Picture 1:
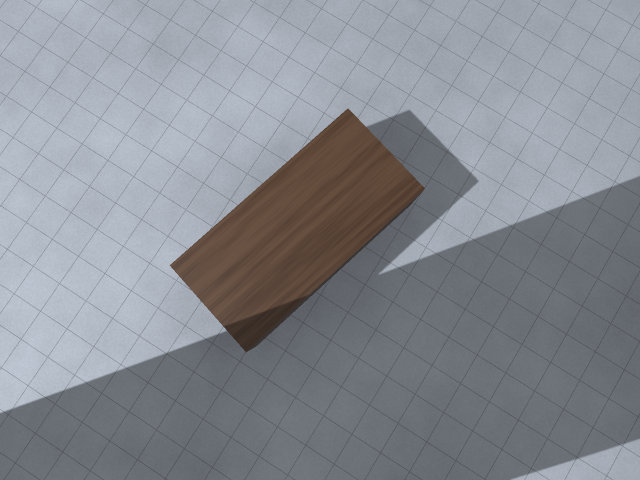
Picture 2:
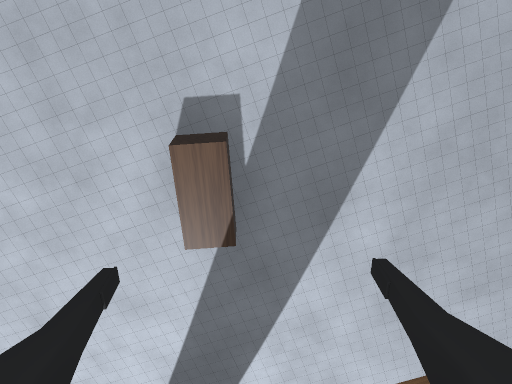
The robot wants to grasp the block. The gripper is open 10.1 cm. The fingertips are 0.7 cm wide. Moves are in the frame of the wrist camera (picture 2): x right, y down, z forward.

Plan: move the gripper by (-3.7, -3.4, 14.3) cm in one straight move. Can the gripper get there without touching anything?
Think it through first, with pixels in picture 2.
Path of the gripper's tip: (246, 269) to (205, 187)
Height above the table: 18.1 cm to 3.4 cm
Nothing is in the way.
Answer: Yes

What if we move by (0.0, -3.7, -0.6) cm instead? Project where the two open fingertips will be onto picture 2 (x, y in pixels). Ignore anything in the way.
(112, 180) and (376, 173)

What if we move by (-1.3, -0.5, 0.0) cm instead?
(85, 261) and (338, 253)

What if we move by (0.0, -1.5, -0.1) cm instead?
(117, 236) and (372, 228)

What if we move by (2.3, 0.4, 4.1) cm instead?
(193, 264) and (389, 257)

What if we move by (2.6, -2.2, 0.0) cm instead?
(184, 218) and (435, 211)

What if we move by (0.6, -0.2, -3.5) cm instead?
(94, 295) and (426, 283)

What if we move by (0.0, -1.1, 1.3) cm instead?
(130, 241) and (361, 234)
